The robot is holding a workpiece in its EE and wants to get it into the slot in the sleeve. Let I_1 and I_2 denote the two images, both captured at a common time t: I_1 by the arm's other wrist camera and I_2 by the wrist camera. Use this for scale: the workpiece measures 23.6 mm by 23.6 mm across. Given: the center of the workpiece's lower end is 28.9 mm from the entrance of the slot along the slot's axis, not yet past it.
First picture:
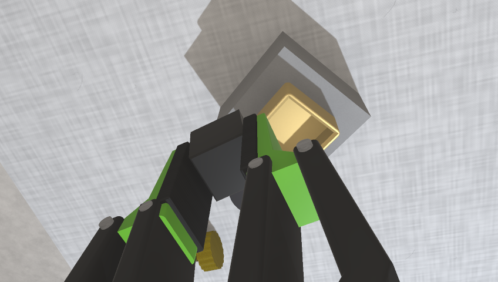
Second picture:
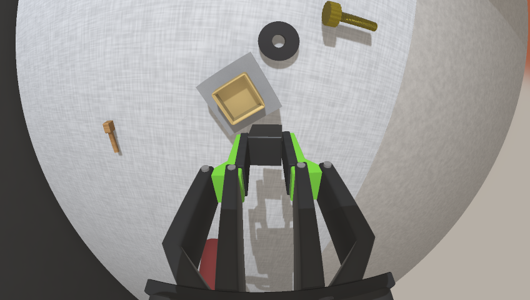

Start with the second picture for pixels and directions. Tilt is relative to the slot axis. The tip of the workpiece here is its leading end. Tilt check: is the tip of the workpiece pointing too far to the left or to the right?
right
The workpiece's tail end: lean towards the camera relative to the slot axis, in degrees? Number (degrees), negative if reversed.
+1
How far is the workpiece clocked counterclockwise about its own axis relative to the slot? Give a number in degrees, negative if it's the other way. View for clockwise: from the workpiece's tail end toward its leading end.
-28
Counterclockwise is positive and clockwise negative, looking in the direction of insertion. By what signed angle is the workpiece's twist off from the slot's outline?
-28°
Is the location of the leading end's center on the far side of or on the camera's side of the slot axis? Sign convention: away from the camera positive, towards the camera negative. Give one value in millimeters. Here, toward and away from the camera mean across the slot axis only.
+24.3
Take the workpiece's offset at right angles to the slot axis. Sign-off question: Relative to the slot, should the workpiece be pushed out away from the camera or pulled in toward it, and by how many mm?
In toward the camera, 24.3 mm
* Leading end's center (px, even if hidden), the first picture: (226, 141)
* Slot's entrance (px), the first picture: (292, 137)
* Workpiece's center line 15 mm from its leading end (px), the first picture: (228, 157)
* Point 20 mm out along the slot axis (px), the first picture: (294, 157)
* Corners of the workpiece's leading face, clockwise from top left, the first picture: (192, 132), (238, 110), (258, 150), (215, 170)
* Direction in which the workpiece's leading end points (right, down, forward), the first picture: [-0.11, -0.44, 0.89]
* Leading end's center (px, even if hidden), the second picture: (267, 137)
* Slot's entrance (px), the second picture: (238, 100)
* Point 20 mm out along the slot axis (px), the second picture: (236, 106)
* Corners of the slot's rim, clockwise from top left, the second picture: (214, 95), (244, 77), (261, 105), (233, 122)
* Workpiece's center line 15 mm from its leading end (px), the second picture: (266, 146)
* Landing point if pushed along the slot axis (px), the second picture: (265, 124)
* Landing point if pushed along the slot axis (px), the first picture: (232, 114)
